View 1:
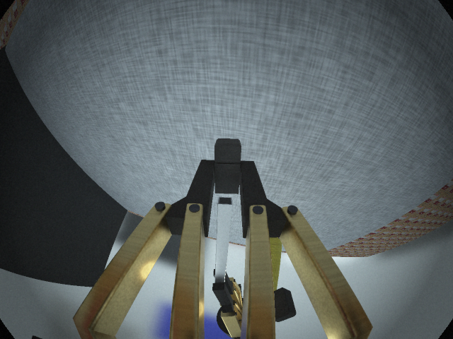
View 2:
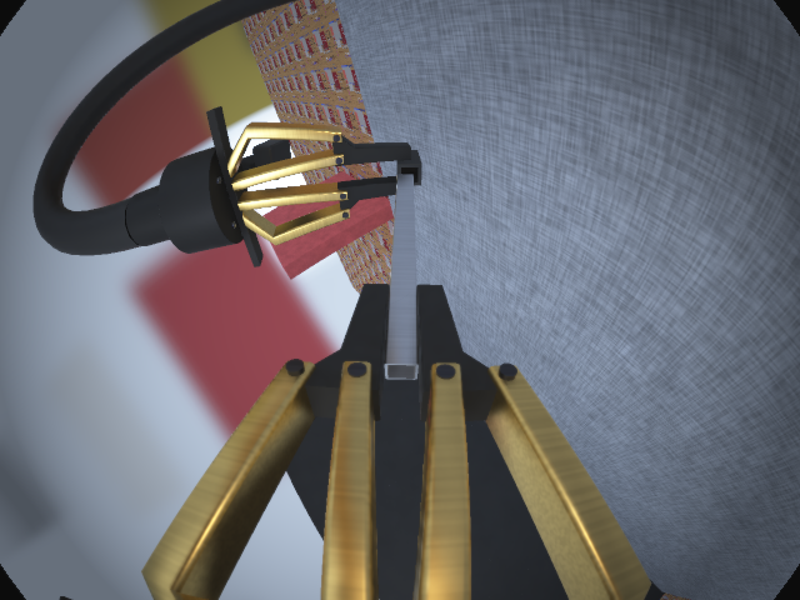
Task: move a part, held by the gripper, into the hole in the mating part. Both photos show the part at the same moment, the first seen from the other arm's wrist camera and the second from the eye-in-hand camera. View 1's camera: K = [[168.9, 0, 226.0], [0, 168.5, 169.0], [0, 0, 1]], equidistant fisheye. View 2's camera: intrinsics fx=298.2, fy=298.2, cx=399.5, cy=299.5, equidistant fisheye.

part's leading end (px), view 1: (225, 200)
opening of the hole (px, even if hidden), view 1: (226, 188)
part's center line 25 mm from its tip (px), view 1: (223, 228)
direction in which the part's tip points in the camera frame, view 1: [0.06, -0.94, -0.35]
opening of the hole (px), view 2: (409, 175)
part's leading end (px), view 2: (405, 181)
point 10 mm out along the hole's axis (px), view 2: (410, 181)
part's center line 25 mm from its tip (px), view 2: (404, 199)
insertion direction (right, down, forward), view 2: [-0.03, -0.71, 0.70]
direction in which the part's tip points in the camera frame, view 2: [0.02, -0.74, 0.67]
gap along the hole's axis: 8.1 mm
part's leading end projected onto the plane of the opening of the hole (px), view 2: (404, 176)
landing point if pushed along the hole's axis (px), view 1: (225, 190)

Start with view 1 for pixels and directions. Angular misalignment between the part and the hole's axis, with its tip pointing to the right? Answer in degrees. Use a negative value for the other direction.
2

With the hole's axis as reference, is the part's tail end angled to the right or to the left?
left

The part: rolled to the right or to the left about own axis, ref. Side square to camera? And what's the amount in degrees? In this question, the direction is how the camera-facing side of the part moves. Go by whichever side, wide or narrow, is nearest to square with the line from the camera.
Unclear from this view: probably between 11° left and 22° right. A closer look or another angle would help.

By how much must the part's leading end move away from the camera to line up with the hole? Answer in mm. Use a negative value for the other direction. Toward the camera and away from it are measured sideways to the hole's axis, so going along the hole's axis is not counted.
3.4

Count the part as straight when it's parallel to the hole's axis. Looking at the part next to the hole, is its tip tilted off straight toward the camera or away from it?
Its tip is tilted off away from the camera.
